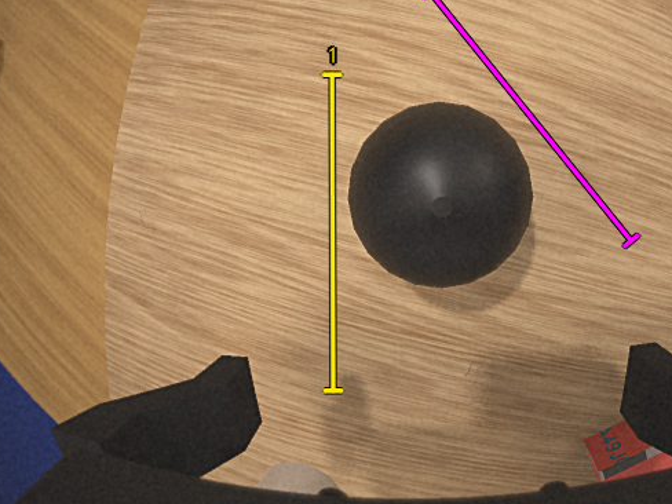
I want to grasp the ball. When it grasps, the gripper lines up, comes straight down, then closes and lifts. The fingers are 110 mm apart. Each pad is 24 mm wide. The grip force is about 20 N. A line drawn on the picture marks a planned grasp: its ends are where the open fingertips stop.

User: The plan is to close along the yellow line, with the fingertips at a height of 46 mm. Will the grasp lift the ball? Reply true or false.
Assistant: false
